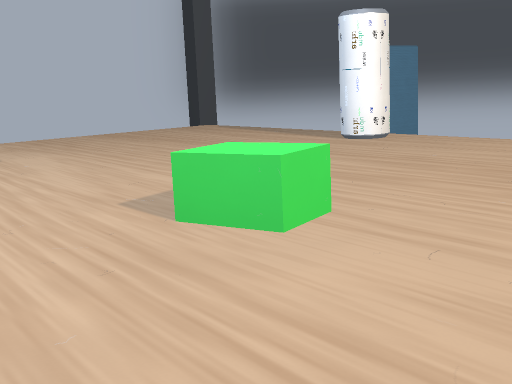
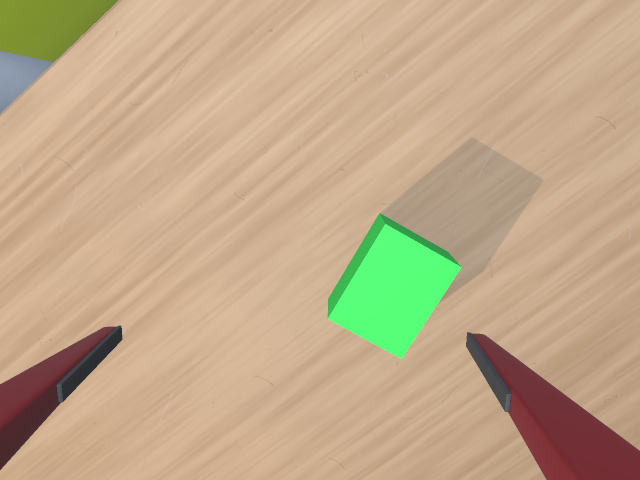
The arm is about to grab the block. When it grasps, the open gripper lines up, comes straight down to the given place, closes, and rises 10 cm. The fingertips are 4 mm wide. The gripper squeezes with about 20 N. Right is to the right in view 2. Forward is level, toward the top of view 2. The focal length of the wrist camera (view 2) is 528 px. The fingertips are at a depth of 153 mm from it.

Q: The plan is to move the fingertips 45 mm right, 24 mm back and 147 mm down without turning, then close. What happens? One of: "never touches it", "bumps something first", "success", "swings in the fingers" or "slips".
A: success
